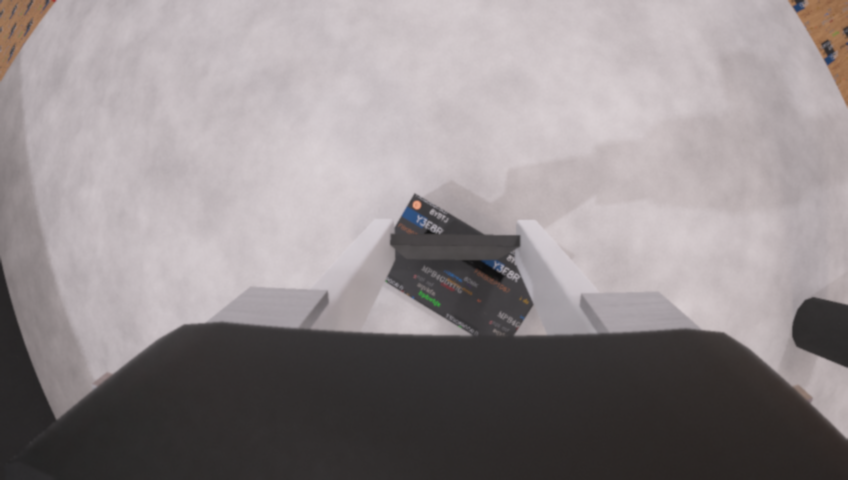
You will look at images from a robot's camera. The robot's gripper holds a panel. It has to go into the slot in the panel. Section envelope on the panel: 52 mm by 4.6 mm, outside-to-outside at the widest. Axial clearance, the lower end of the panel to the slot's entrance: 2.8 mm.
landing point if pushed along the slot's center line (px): (452, 255)
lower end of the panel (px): (451, 255)
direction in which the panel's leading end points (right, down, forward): [0.05, 0.12, 0.99]

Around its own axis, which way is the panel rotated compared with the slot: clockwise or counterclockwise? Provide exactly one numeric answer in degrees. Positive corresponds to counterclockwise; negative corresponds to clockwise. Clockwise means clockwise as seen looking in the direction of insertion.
31

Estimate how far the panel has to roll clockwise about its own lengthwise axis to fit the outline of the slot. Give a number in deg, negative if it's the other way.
31
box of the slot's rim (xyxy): [423, 228, 505, 283]

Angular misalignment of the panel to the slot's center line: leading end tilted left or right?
left

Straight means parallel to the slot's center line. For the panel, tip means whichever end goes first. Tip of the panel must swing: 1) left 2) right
2

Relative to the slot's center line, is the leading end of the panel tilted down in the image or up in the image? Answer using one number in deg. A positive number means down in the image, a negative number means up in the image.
8

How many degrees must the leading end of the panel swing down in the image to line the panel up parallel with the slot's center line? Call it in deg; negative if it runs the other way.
-8
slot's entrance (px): (464, 255)
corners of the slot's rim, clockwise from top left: (427, 228), (505, 275), (500, 283), (423, 236)
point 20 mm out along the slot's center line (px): (462, 258)

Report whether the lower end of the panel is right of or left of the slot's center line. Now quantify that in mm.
left, 7.1 mm

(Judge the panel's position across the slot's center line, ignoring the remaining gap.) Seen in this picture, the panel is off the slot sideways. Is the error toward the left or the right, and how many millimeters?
Toward the left, 7.1 mm
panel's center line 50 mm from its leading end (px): (454, 246)
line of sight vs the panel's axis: 5 deg
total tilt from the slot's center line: 10 deg
